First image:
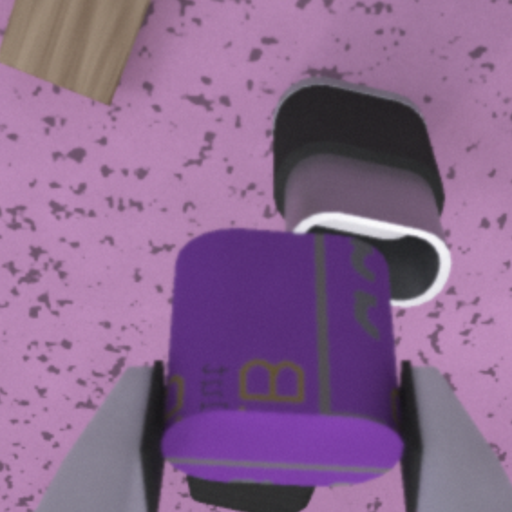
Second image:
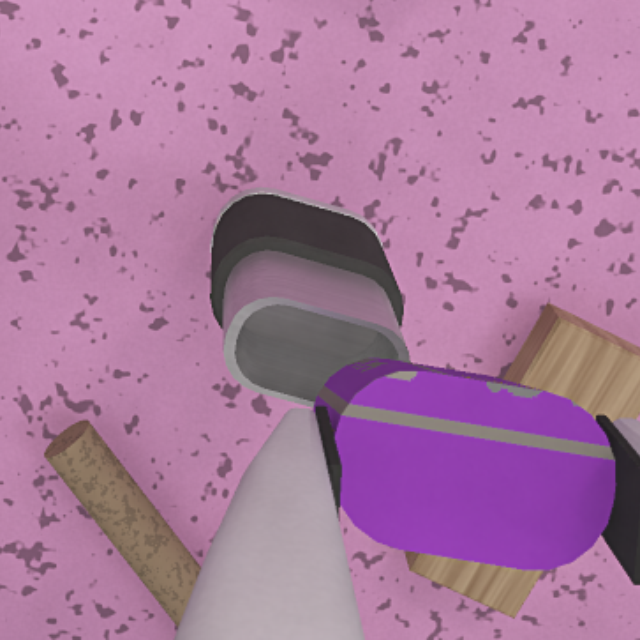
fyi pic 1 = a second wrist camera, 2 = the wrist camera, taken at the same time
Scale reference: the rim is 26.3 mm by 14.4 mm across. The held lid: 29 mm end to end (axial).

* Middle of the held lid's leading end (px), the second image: (426, 439)
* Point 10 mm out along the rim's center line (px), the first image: (373, 296)
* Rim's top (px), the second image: (317, 358)
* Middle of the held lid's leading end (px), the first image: (281, 271)
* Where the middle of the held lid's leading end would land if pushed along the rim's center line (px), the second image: (412, 400)
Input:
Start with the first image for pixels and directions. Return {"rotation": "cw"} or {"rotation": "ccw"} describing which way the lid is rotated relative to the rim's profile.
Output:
{"rotation": "ccw"}
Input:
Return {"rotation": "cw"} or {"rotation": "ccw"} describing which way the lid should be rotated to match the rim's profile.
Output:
{"rotation": "cw"}
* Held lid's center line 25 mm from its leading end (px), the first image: (282, 423)
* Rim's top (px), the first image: (368, 261)
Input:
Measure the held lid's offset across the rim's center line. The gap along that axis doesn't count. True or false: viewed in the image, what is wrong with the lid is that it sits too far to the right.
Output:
False
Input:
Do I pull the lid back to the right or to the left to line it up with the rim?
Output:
right
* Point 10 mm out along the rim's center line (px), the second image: (322, 388)
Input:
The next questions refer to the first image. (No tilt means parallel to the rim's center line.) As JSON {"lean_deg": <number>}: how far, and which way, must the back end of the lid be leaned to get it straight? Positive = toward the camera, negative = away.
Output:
{"lean_deg": 20}
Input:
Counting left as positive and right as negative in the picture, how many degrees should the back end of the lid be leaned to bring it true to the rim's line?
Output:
-2°
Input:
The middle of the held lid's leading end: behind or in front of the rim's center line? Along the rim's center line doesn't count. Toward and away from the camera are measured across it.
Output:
In front
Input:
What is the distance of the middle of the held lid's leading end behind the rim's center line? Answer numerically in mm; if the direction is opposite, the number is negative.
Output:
-6.8
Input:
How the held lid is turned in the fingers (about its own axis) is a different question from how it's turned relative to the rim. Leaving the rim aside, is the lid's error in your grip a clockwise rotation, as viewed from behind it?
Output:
Yes
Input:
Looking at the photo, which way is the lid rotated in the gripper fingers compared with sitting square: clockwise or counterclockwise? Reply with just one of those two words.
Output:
clockwise
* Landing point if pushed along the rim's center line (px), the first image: (281, 230)
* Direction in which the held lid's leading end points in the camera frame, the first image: [-0.01, -0.79, 0.62]
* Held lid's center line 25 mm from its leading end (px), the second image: (466, 464)
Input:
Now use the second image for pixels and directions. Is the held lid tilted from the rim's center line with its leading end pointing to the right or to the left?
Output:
Left
